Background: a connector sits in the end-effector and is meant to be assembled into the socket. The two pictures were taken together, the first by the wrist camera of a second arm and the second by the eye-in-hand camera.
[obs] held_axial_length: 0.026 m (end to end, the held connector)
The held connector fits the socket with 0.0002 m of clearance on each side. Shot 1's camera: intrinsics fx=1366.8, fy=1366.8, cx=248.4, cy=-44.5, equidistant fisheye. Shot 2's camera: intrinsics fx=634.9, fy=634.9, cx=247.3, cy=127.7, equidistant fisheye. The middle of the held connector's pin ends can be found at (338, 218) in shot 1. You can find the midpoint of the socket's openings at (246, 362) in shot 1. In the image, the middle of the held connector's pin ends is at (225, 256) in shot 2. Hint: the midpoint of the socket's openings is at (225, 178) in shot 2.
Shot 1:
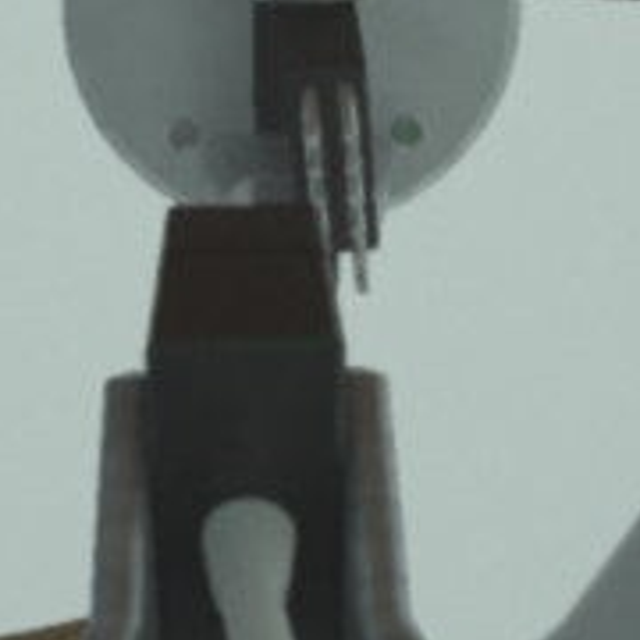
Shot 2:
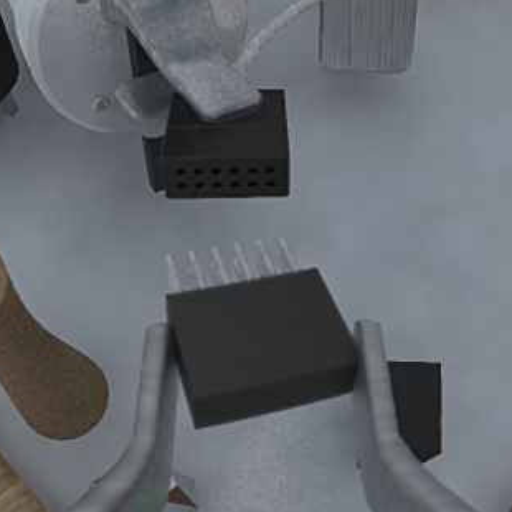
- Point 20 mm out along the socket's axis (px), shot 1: (244, 264)
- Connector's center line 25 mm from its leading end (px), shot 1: (323, 83)
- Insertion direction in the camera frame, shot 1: [0.01, 0.14, -0.99]
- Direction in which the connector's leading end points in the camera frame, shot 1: [0.01, 0.42, -0.91]
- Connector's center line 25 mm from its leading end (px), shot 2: (277, 391)
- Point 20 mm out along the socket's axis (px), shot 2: (222, 254)
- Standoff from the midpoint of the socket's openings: 28.4 mm
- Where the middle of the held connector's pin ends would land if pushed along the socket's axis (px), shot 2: (229, 143)
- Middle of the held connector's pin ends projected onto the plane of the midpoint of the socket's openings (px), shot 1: (366, 345)
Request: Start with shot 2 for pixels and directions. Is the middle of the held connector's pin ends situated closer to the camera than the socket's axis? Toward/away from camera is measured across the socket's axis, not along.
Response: Yes
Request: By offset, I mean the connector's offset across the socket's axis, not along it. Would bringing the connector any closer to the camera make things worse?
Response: Yes
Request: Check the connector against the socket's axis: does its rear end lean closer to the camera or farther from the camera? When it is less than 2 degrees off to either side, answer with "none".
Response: none
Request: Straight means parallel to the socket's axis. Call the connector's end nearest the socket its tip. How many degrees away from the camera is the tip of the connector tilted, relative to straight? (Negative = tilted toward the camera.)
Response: 2°
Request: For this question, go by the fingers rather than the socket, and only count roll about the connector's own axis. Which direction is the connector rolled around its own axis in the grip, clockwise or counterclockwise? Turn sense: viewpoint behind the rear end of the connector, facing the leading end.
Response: Clockwise
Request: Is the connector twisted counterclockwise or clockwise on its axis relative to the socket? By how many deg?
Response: Clockwise, 5 degrees
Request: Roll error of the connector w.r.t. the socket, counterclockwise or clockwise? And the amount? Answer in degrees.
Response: Clockwise, 5 degrees
